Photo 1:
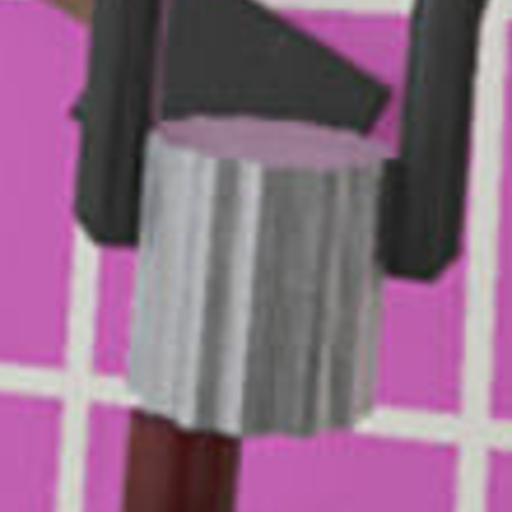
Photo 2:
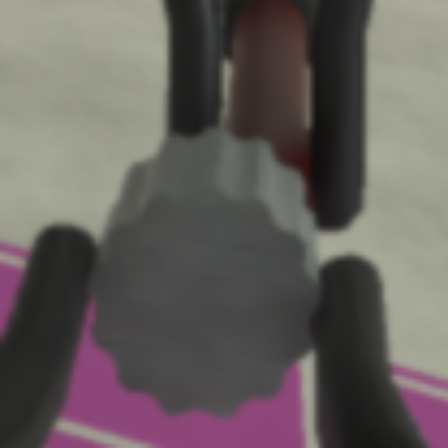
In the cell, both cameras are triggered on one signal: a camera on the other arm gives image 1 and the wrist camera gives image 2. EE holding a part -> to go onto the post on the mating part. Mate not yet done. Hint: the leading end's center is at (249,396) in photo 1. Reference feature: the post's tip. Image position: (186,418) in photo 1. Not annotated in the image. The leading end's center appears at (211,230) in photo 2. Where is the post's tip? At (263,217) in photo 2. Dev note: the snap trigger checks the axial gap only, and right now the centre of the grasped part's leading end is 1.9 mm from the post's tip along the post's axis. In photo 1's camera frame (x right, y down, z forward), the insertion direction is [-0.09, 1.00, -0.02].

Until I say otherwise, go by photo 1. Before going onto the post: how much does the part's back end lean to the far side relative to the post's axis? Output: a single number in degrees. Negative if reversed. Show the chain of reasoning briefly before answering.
If it were straight, the part would be seen about 77° from end-on
It's seen about 72° from end-on
Its back end leans 77 - 72 = 5° to the near side, so its leading end points to the far side
Answer: -5
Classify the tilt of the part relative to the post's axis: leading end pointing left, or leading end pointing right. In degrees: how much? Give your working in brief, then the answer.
Leading end at (249,396)
10 mm back along its center line: (262,256)
If it were straight, that would be at (262,254)
The difference has a component of 0.7 px left
At about 14.2 px/mm, that's 0.7 / 14.2 = 0.0 mm
Its back end leans asin(0.0 / 10) = 0° that way
Answer: 0°
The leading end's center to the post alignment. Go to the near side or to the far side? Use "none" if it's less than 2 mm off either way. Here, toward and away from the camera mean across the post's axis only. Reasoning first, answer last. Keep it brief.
Photo 1: leading end at (249,396), post at (186,418)
Photo 2: leading end at (211,230), post at (263,217)
Let g be the gap along the axis, d the offset away from photo 1's camera, and s the offset to the right in photo 1
s ≈ 4.3 mm
In photo 1 it looks 2.0 mm out along the axis: 0.97 g + 0.23 d = 2.0
In photo 2 it looks 1.3 mm out along the axis: 0.36 g + 0.93 d = 1.3
Solving: g = 1.9 mm, d = 0.7 mm
Answer: none
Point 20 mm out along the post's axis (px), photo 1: (213,134)
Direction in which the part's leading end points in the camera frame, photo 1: [-0.09, 0.99, 0.06]
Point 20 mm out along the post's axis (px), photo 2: (259,317)
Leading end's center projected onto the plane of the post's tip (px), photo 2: (212,222)
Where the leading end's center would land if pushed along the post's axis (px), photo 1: (247,422)
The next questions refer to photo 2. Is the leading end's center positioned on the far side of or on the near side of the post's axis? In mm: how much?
0.8 mm to the far side
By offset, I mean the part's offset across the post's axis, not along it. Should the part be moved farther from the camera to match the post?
No
